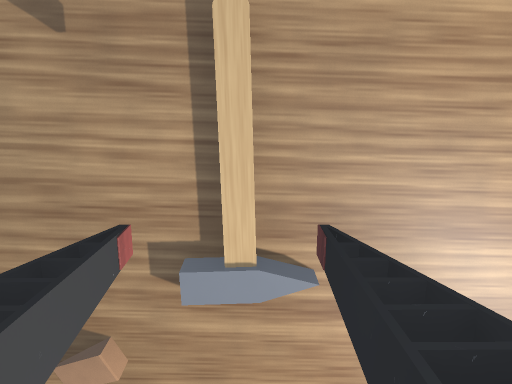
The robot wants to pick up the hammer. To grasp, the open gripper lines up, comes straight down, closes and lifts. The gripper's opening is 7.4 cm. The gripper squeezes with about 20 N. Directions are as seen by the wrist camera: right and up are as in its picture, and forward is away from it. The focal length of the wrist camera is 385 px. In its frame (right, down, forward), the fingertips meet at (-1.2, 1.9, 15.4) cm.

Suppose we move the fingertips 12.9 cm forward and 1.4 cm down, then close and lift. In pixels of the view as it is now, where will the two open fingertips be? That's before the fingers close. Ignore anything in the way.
(188, 236) and (288, 236)

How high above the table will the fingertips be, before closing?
0.6 cm

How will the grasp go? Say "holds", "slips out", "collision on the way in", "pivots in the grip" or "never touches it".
holds
